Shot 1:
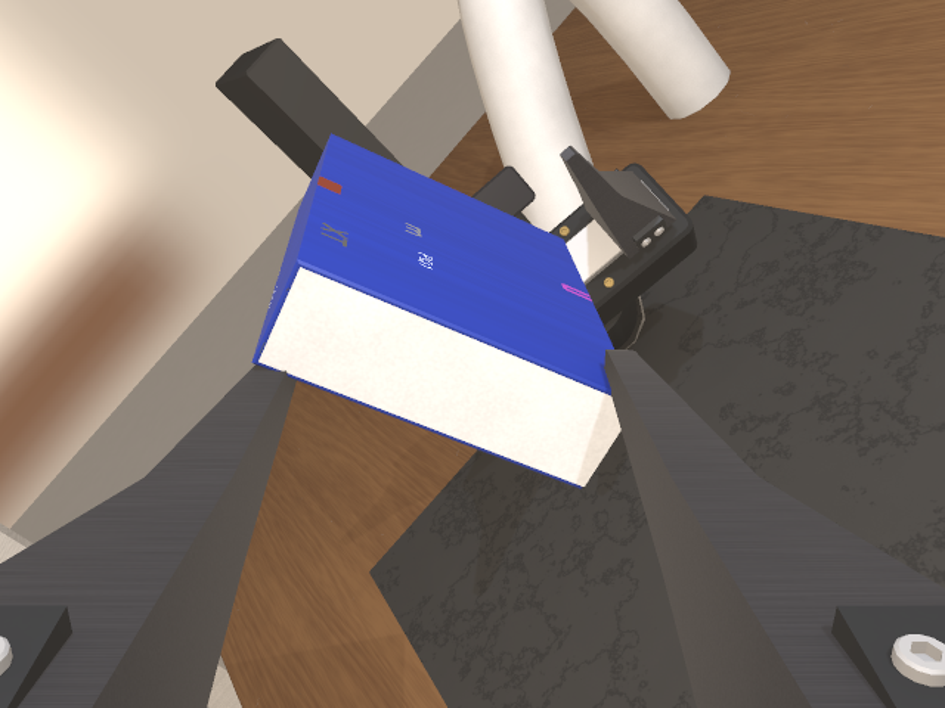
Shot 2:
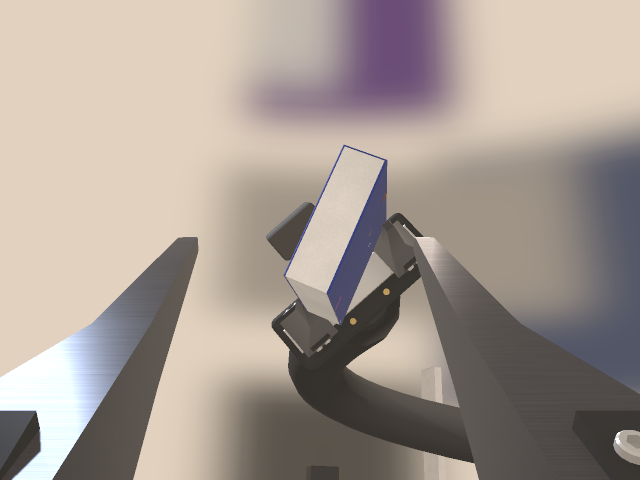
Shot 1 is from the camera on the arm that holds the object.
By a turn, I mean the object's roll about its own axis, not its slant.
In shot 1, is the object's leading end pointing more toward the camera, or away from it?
Away
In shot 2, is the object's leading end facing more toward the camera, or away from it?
Toward
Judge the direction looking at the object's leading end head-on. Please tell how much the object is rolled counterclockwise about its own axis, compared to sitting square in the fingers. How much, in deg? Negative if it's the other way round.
26
